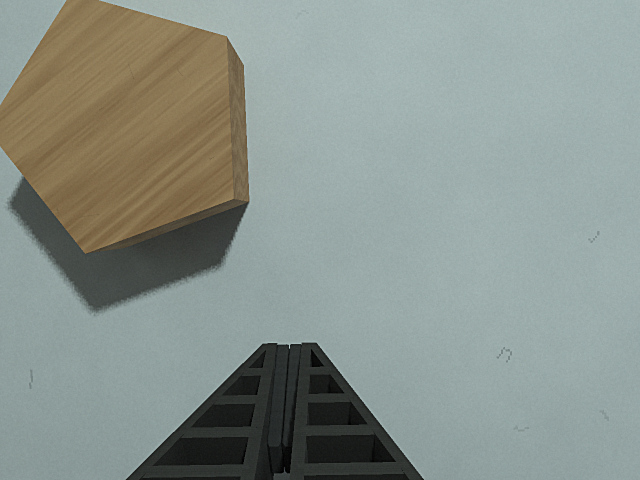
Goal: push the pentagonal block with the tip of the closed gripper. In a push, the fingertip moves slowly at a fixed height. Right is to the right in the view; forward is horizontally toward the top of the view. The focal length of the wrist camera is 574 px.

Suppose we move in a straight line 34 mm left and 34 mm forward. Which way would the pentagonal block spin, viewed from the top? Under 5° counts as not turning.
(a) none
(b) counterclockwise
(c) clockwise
c
